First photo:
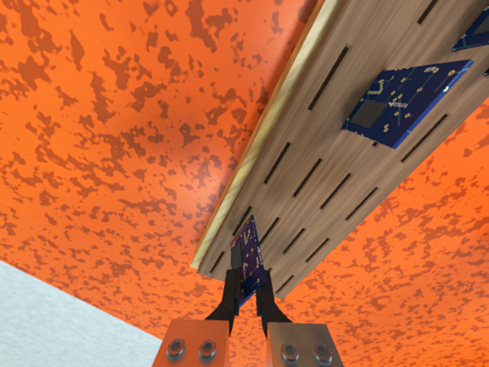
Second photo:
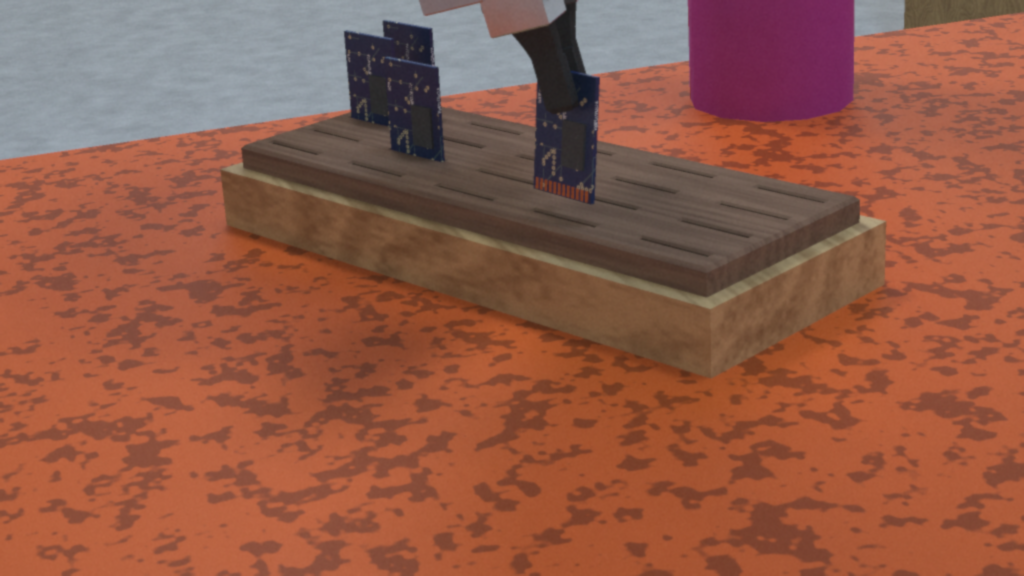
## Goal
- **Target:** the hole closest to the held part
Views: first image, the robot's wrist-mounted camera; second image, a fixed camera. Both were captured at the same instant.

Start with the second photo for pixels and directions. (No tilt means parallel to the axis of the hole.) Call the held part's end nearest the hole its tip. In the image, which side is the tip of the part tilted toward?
Left
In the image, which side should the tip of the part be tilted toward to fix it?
Right
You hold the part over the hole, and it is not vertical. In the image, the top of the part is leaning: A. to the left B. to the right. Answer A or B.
B
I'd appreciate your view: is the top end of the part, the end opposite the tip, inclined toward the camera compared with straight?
No
